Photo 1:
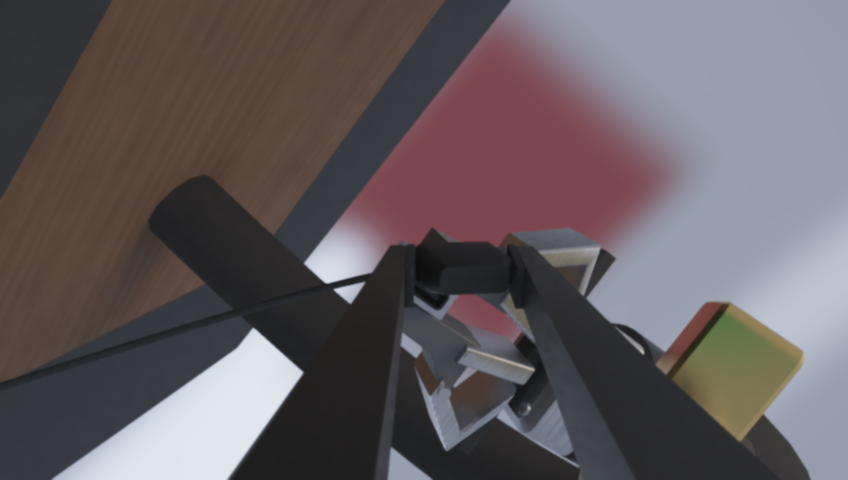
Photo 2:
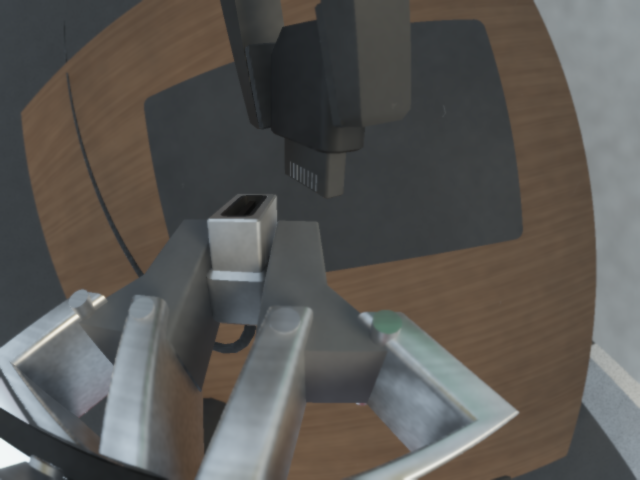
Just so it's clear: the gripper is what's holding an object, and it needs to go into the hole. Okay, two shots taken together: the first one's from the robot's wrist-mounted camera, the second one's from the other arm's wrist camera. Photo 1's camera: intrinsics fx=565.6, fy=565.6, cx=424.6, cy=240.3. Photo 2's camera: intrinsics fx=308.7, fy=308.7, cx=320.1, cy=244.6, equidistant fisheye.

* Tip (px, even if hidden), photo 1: [446, 250]
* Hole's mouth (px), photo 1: [420, 286]
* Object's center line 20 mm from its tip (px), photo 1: [462, 266]
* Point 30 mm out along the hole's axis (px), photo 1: [420, 307]
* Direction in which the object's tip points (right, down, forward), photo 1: [-0.17, -0.21, 0.96]
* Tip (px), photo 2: [311, 183]
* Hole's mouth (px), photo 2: [246, 204]
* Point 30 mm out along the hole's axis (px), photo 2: [245, 69]
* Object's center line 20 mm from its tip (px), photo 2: [314, 90]
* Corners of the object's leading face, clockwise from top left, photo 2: [283, 173], [300, 170], [344, 194], [325, 199]
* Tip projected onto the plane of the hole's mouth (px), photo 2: [311, 205]
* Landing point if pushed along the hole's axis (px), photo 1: [446, 248]

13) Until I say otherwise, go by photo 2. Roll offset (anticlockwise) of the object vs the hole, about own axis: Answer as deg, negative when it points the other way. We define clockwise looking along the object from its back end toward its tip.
35

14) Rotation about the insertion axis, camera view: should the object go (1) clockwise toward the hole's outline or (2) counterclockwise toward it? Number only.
1

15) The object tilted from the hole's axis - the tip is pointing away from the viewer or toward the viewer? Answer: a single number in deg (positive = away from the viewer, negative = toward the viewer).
11

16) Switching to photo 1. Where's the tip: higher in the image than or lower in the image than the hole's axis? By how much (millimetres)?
12 mm higher

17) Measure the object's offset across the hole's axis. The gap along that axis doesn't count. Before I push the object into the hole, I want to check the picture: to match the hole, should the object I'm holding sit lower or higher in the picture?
lower
